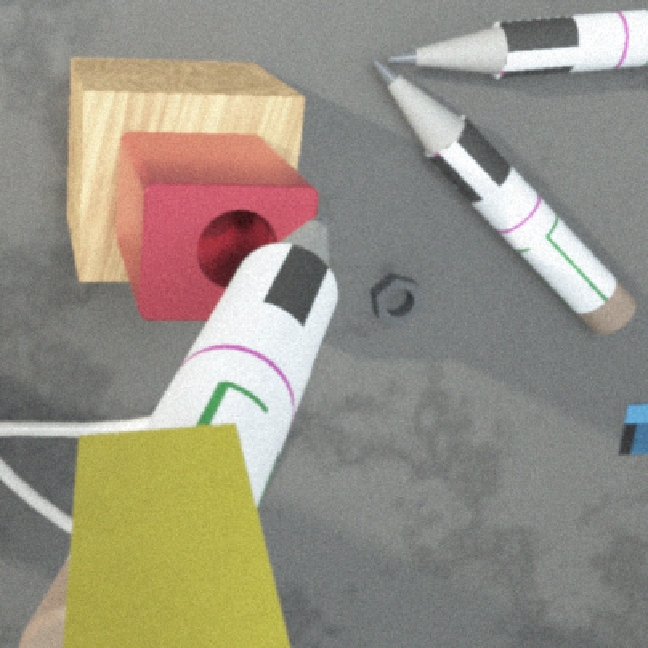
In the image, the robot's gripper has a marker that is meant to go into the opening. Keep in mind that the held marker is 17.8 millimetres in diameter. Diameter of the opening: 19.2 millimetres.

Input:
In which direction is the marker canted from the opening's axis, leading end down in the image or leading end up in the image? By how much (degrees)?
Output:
6° up
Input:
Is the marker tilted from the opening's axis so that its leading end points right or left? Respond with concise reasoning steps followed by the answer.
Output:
Leading end at (321,217)
50 mm back along its center line: (269,324)
If it were straight, that would be at (399,297)
The difference has a component of 120.5 px left
At about 6.17 px/mm, that's 120.5 / 6.17 = 19.5 mm
Its rear end leans asin(19.5 / 50) = 23° that way, so its leading end points right
Answer: right
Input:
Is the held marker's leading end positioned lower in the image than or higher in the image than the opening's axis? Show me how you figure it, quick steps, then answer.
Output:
Leading end at (321,217), opening at (237,250)
Gap along the axis ≈ 39.1 mm
Pushed straight in, it lands at (279,173)
Its miss has a component of 75.5 px up in the image
Scale that way ≈ 4.29 px/mm
Offset = 75.5 / 4.29 = 17.6 mm
Answer: higher
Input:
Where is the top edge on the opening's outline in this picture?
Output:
(239,209)
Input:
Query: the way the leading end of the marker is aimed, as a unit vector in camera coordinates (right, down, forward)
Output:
[0.32, -0.49, 0.81]
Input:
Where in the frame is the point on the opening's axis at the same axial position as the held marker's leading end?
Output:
(272,303)
